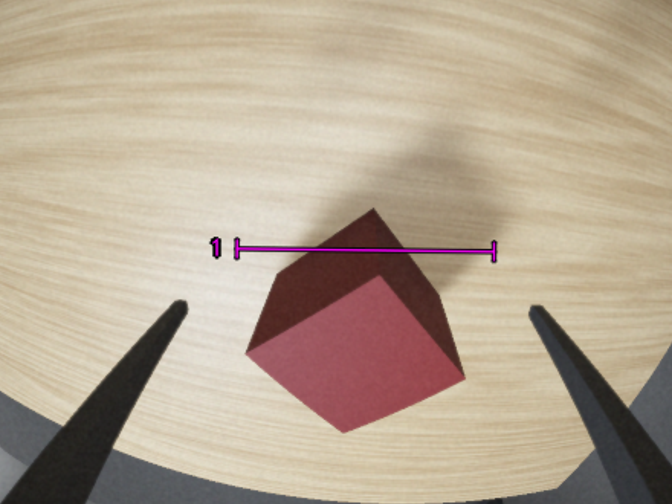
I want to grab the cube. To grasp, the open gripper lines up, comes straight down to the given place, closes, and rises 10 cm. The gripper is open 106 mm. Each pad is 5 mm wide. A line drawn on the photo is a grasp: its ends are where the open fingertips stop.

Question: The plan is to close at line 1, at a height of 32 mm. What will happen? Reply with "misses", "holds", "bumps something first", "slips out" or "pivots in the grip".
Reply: slips out
